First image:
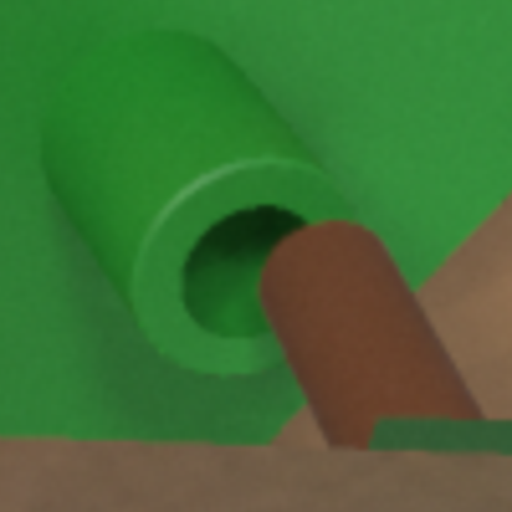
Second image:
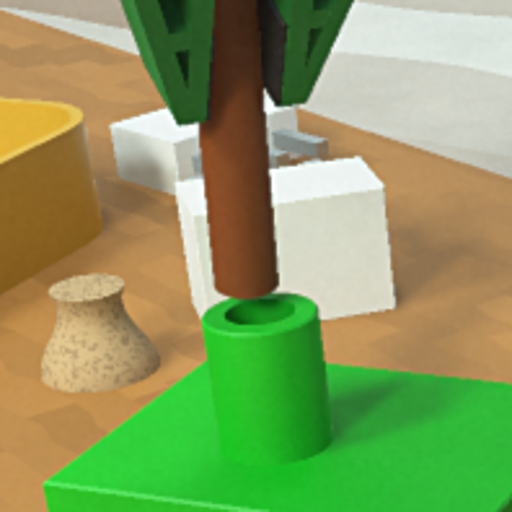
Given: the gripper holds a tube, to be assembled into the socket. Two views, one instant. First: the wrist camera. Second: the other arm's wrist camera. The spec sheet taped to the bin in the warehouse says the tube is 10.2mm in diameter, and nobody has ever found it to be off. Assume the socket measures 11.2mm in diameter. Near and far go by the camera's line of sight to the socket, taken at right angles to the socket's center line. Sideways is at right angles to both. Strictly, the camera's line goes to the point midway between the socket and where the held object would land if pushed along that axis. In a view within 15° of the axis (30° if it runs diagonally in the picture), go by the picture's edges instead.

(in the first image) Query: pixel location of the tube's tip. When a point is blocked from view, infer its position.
[326, 281]
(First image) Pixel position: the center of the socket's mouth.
[252, 273]
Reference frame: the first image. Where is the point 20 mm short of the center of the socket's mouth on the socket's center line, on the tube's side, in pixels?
[362, 421]
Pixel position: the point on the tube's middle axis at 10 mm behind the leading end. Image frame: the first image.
[366, 356]
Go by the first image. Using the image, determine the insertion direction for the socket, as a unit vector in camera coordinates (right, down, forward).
[-0.44, -0.61, 0.66]
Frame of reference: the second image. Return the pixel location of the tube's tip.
[246, 283]
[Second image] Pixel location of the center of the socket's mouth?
[259, 311]
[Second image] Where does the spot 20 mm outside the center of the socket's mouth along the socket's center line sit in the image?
[242, 187]
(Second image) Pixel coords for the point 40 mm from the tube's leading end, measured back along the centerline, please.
[224, 35]
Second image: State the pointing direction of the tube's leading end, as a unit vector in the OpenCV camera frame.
[-0.03, 0.81, 0.58]
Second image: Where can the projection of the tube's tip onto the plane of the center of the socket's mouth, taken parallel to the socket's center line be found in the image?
[249, 303]
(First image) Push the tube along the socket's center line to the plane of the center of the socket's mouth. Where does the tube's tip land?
[309, 260]
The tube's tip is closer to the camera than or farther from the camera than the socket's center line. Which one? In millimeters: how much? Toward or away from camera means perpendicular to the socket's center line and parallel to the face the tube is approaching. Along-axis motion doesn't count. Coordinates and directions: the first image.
Farther, 2 mm
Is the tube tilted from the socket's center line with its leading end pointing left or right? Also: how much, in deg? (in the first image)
Right, 6.3°
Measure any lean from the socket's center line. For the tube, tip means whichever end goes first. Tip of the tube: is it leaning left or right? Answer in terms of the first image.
Right.
